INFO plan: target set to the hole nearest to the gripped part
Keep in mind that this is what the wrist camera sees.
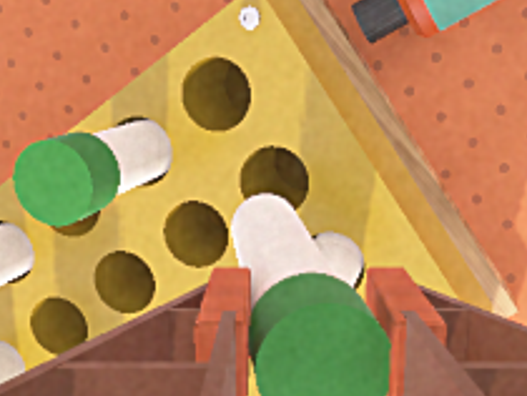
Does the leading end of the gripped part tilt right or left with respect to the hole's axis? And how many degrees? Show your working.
Leading end at (264, 226)
50 mm back along its center line: (292, 292)
If it were straight, that would be at (191, 293)
The difference has a component of 96.7 px right
At about 5.82 px/mm, that's 96.7 / 5.82 = 16.6 mm
Its tail end leans asin(16.6 / 50) = 19° that way, so its leading end points left
Final answer: Left, 19 deg
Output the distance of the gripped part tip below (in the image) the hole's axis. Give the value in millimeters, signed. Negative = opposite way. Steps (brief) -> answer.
Leading end at (264, 226), hole at (273, 182)
Gap along the axis ≈ 26.6 mm
Pushed straight in, it lands at (290, 203)
Its miss has a component of 20.2 px toward the bottom of the picture
Scale that way ≈ 3.96 px/mm
Offset = 20.2 / 3.96 = 5.1 mm
Final answer: 5.1
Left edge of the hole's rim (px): (239, 180)
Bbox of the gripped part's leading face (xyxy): [234, 196, 294, 256]
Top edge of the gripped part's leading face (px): (264, 196)
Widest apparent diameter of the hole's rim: 72 px
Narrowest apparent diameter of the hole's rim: 68 px
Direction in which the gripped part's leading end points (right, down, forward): [-0.10, -0.32, 0.94]
